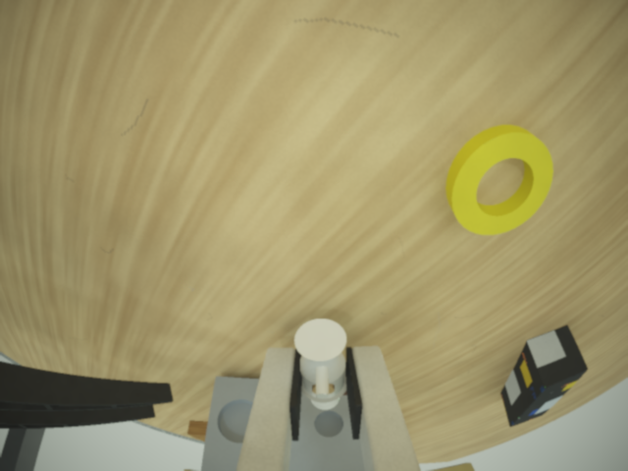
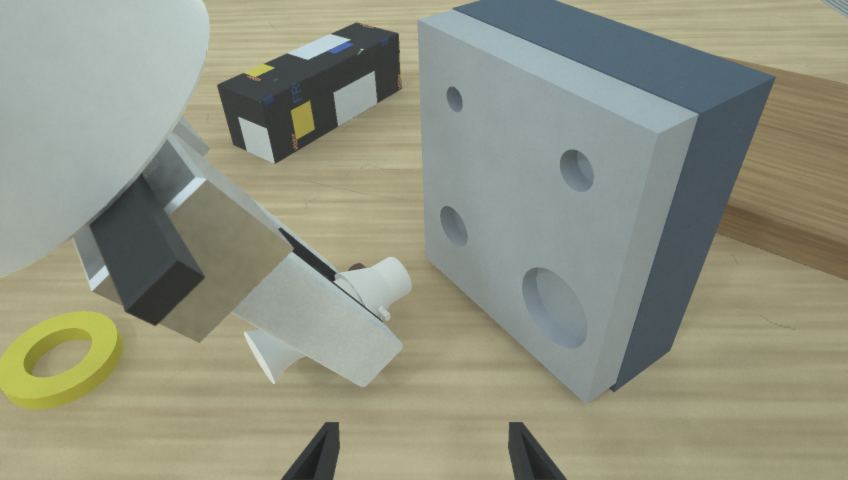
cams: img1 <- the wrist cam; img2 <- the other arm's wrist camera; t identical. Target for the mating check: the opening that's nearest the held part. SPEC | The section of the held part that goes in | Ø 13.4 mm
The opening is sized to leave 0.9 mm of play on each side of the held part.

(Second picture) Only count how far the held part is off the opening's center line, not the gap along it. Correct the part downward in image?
No

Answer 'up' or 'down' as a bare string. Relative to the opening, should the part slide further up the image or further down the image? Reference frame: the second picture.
up

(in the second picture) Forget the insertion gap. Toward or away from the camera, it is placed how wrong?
Too far away from the camera

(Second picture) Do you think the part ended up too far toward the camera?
No

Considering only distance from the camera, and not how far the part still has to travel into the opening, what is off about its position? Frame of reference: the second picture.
It is too far from the camera

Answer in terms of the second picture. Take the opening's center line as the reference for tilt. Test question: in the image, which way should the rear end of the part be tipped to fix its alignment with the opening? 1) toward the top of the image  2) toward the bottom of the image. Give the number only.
1

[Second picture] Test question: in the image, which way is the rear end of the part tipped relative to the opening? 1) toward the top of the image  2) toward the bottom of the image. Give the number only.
2
